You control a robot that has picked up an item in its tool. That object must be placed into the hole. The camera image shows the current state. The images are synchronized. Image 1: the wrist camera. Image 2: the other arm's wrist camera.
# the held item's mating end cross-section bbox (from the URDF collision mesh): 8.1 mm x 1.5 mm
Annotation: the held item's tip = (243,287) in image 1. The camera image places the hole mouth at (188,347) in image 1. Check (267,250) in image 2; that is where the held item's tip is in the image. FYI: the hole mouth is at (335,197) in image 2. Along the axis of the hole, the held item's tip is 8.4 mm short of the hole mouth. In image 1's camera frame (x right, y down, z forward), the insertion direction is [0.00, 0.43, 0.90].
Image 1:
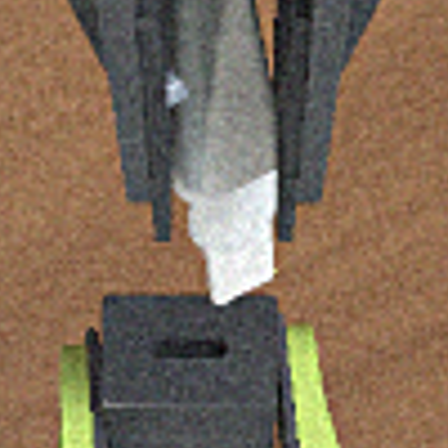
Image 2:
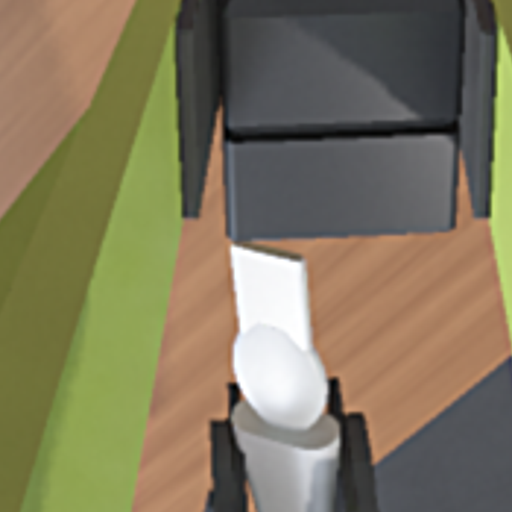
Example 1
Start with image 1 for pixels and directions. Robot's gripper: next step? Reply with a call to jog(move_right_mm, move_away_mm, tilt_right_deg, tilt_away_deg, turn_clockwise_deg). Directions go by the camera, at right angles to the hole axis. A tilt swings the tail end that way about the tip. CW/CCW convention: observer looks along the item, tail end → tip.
jog(-6.4, -3.9, 4, -5, 29)

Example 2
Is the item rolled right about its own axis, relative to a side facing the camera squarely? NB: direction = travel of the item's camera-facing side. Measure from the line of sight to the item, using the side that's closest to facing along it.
yes

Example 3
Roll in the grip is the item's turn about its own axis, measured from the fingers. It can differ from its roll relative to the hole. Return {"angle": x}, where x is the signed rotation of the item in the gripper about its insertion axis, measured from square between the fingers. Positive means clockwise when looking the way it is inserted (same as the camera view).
{"angle": -29}
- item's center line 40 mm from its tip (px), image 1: (219,72)
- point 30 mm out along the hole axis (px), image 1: (182,231)
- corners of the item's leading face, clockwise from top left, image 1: (211,297), (268,267), (274,277), (217,306)
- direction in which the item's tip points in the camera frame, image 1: [0.06, 0.51, 0.86]
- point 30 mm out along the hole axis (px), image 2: (333,437)
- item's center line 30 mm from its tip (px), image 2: (288,455)
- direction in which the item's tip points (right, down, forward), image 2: [-0.05, -0.89, -0.46]
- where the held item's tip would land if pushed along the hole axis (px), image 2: (266,178)
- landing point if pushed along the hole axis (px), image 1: (242,317)
